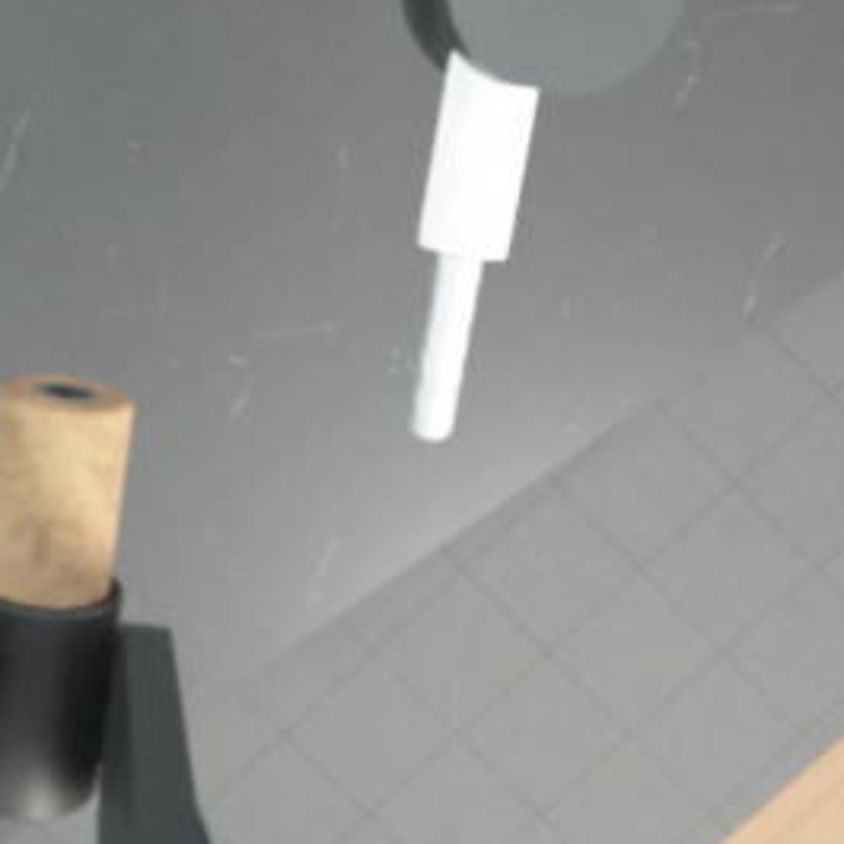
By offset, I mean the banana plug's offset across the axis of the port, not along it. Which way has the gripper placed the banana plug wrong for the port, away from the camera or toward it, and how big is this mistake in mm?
Away from the camera, 5.0 mm.
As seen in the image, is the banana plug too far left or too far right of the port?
Too far right
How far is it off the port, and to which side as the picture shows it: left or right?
34.2 mm to the right
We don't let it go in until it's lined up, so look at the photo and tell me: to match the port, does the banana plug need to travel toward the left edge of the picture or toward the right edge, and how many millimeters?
Toward the left edge, 34.2 mm
